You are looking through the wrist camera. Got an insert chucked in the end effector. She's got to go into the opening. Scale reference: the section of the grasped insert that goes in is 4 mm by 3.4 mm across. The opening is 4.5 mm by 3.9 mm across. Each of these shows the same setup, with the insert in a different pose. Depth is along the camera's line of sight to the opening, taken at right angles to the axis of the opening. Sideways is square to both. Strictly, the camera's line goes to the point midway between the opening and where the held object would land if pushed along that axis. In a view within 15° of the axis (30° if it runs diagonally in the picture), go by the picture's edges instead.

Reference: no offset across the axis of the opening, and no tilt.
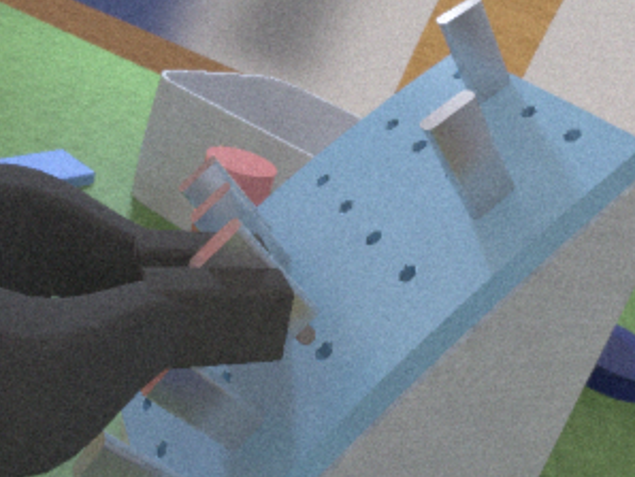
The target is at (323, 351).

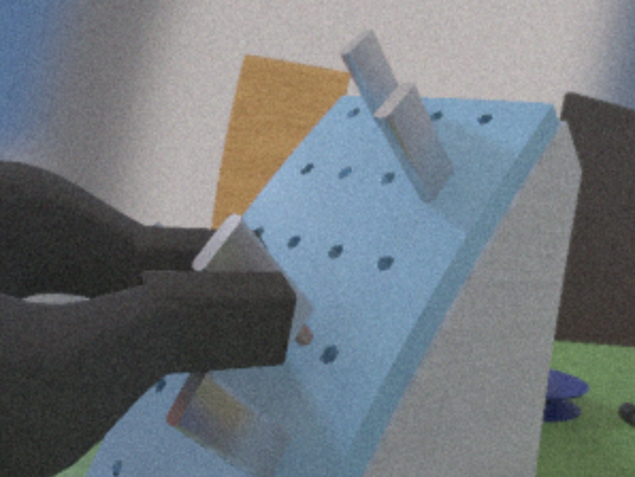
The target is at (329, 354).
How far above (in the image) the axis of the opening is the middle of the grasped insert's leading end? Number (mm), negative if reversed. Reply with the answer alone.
-1.0
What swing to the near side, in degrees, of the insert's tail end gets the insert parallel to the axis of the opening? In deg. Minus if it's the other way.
-1.0

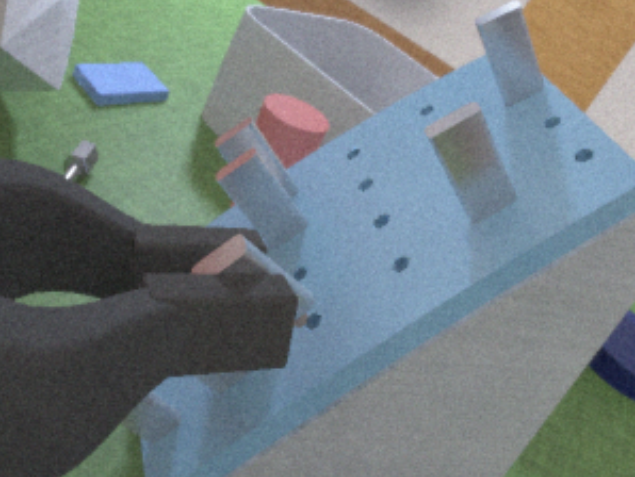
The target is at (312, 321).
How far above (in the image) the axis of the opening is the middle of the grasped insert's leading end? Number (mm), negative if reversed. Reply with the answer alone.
-1.6
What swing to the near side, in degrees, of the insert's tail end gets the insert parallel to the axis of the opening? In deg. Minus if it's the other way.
-15.9
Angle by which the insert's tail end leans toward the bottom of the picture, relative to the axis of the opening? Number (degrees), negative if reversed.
6.3

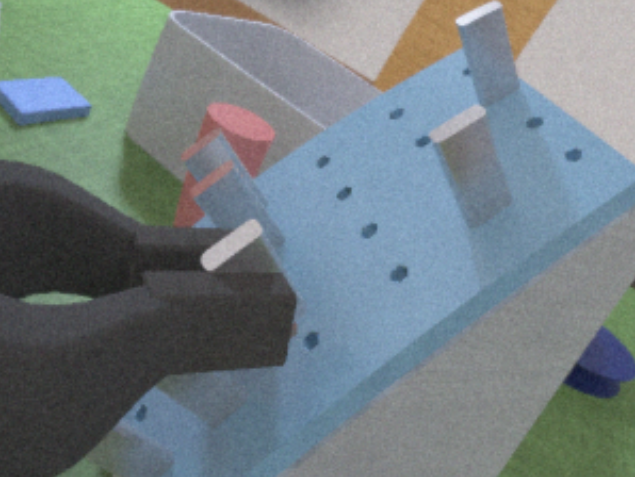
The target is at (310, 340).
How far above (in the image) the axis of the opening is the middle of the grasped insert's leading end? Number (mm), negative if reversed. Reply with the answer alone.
-1.7
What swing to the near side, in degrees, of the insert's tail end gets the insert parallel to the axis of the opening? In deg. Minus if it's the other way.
-10.1

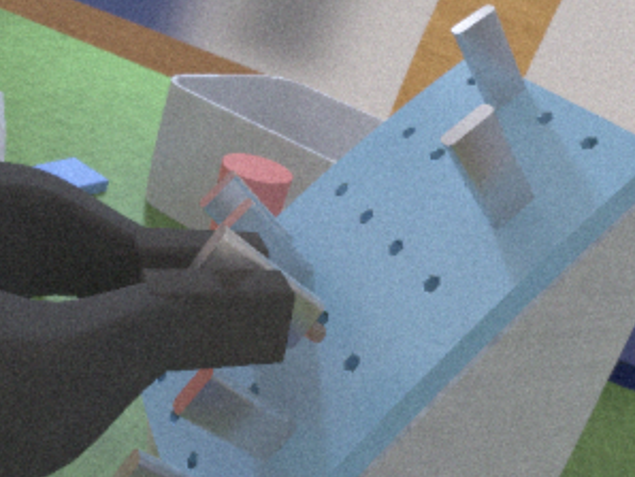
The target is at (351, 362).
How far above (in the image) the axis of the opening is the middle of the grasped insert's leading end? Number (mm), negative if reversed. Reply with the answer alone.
0.2
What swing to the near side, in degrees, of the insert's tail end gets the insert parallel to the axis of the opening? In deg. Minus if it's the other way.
6.9
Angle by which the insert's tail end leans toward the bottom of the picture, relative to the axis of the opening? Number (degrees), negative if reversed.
5.8

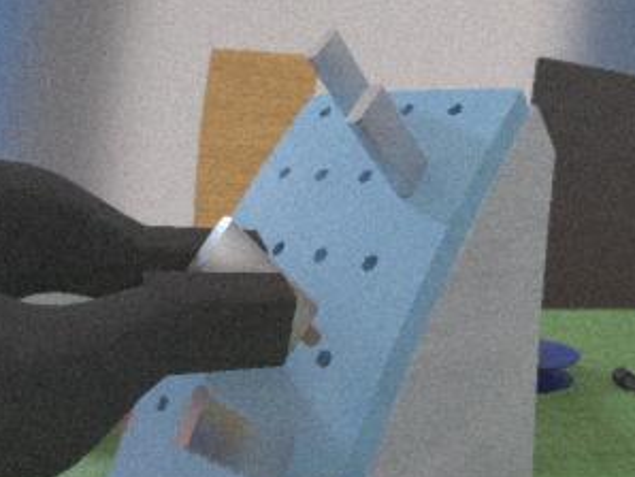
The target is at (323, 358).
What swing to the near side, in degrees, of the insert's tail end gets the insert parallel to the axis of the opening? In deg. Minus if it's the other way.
7.7
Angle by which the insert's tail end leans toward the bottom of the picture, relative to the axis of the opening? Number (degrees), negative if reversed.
-0.6

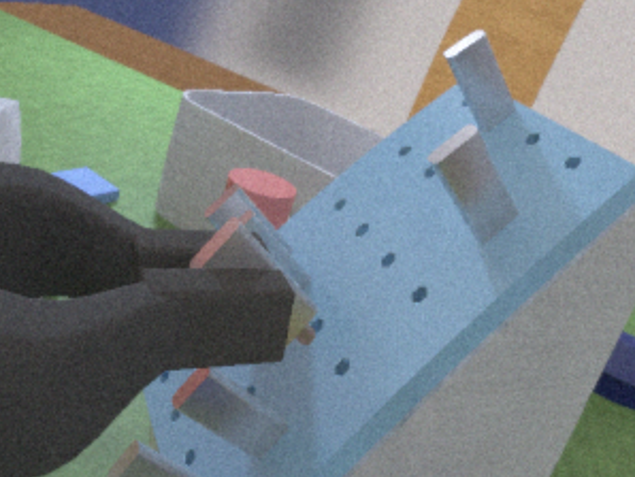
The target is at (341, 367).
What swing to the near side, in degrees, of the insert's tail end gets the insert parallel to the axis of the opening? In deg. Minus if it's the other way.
-1.9

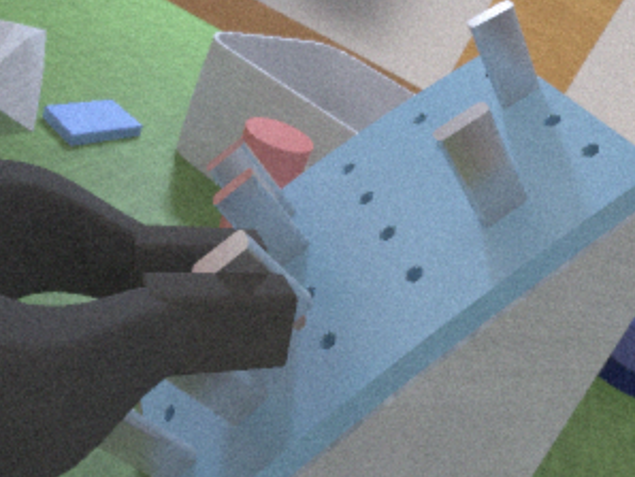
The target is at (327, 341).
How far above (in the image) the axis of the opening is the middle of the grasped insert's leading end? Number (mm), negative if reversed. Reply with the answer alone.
-1.2
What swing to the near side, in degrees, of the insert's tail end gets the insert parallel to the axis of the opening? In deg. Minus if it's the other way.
-15.5
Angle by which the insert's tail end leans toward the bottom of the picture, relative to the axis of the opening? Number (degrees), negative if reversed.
3.2
